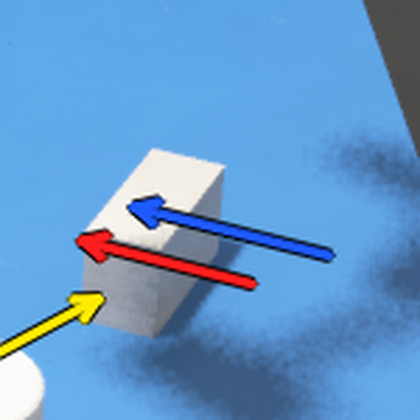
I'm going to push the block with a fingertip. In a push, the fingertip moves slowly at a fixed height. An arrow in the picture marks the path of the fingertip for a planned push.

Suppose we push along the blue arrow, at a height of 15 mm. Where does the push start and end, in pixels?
From (329, 255) to (134, 207)

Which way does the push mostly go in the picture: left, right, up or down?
left

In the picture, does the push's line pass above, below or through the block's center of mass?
Above it

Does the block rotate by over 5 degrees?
Yes
